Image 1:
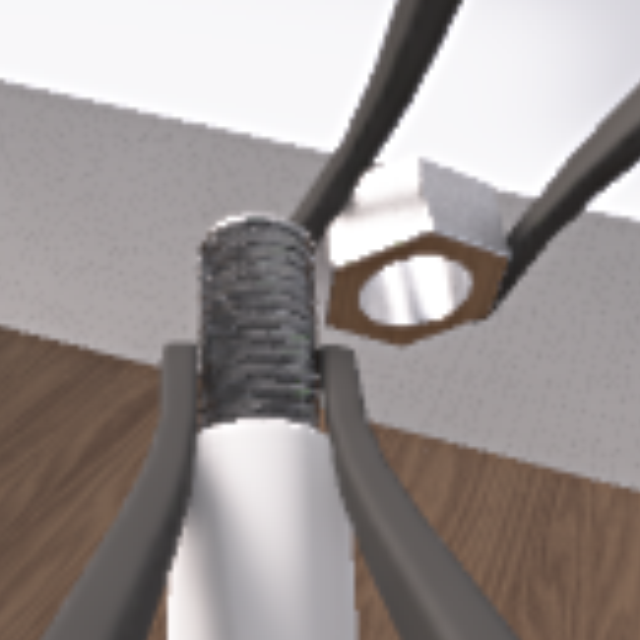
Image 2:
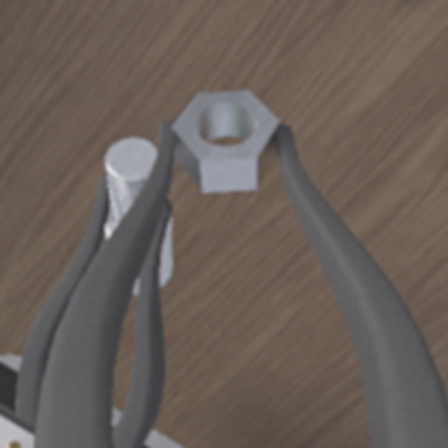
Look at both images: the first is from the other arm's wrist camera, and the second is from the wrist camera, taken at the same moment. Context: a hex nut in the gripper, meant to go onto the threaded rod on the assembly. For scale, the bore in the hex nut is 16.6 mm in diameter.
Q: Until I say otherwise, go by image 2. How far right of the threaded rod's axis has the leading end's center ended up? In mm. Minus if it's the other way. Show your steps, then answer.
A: Leading end at (226, 156), threaded rod at (132, 157)
Gap along the axis ≈ 1.9 mm
Pushed straight on, it lands at (226, 160)
Its miss has a component of 93.9 px right
Scale that way ≈ 3.46 px/mm
Offset = 93.9 / 3.46 = 27.1 mm
Answer: 27.1

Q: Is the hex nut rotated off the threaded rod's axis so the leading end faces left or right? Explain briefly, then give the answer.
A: Leading end at (226, 156)
10 mm back along its center line: (226, 133)
If it were straight, that would be at (229, 135)
The difference has a component of 3.0 px left
At about 3.59 px/mm, that's 3.0 / 3.59 = 0.8 mm
Its back end leans asin(0.8 / 10) = 5° that way, so its leading end points right
Answer: right
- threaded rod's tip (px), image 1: (256, 246)
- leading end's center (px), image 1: (415, 292)
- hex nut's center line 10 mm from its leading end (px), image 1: (403, 238)
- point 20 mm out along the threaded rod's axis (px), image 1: (255, 135)
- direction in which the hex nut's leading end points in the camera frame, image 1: [0.12, 0.85, -0.52]
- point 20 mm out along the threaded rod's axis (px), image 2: (128, 112)
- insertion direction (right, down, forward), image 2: [-0.07, 0.60, 0.79]
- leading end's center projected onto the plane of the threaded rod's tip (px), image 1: (416, 303)

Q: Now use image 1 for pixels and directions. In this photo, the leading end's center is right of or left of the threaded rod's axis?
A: right

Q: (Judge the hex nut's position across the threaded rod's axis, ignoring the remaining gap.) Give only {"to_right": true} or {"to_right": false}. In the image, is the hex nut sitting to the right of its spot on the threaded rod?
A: {"to_right": true}
